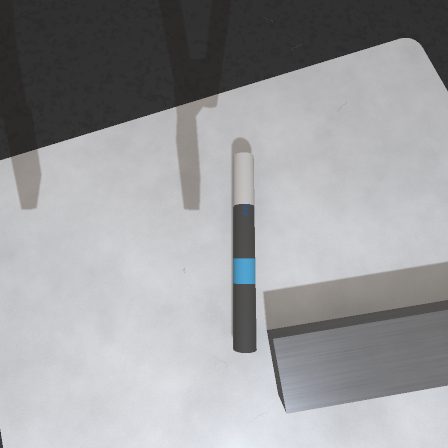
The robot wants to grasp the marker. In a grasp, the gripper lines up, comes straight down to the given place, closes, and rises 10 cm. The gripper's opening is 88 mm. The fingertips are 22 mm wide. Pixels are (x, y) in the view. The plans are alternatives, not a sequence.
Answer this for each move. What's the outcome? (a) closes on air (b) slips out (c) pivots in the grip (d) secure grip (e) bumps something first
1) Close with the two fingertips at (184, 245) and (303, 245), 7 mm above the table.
d
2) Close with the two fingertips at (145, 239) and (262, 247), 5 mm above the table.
d
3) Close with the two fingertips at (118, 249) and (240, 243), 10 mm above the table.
e
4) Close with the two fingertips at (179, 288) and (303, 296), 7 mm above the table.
d
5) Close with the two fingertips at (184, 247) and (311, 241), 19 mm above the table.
a
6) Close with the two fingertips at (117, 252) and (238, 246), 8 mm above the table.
e
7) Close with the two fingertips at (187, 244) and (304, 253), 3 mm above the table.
d
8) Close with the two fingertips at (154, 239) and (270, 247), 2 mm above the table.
d
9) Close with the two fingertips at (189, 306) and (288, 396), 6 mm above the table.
e
